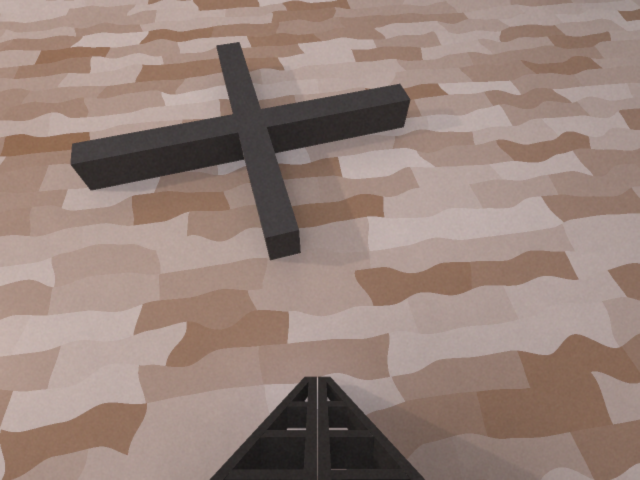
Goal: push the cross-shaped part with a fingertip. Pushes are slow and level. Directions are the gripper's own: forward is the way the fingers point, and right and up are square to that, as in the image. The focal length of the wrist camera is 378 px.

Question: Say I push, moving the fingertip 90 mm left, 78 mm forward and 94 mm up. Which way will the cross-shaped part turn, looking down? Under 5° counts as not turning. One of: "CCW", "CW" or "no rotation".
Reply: CW
